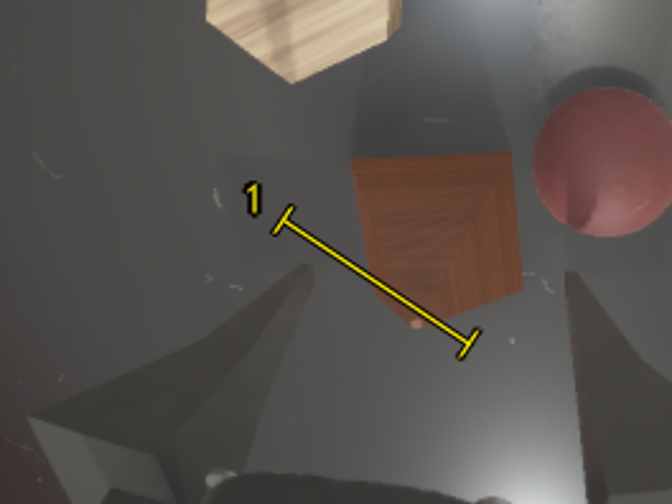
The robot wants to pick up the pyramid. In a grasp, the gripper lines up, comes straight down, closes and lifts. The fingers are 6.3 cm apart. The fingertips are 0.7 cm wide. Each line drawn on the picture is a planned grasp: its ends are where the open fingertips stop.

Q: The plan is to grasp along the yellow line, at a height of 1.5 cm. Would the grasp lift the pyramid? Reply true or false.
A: false
